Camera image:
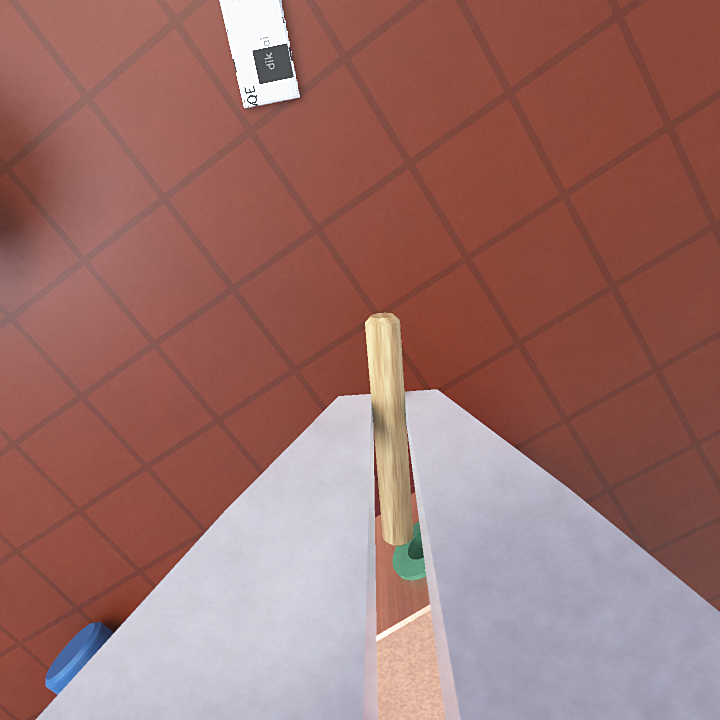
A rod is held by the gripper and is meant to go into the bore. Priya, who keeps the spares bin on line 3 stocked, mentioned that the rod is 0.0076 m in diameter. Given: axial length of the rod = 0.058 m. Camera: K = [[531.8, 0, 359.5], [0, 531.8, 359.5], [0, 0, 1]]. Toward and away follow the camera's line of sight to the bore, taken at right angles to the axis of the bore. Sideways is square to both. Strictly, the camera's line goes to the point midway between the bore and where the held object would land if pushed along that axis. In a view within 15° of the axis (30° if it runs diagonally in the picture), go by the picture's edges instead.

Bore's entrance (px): [423, 543]
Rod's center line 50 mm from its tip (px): [384, 348]
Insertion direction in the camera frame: [0.62, 0.75, 0.25]
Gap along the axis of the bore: 3.7 mm
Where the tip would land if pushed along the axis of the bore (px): [407, 549]
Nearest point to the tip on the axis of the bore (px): [414, 533]
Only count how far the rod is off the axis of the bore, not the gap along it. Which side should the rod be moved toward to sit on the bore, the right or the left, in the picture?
right
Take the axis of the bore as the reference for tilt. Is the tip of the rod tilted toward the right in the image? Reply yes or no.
no
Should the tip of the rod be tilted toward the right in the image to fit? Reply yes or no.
yes
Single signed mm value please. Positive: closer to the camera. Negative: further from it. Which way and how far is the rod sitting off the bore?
-3.2
